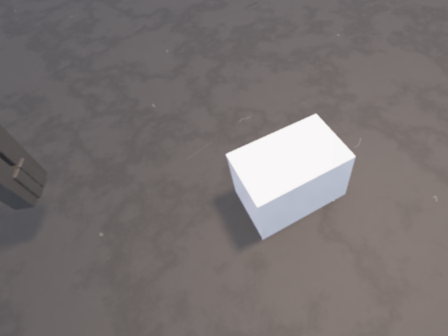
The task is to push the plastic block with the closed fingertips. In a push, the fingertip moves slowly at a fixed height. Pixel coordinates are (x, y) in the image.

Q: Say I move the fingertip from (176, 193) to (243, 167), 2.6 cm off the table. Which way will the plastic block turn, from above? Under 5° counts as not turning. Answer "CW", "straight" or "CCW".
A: CW
